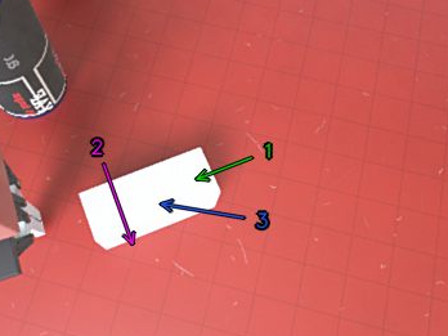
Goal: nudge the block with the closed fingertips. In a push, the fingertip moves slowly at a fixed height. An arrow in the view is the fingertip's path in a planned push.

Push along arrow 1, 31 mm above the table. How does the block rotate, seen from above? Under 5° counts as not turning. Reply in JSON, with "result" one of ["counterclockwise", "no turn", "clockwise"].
{"result": "no turn"}
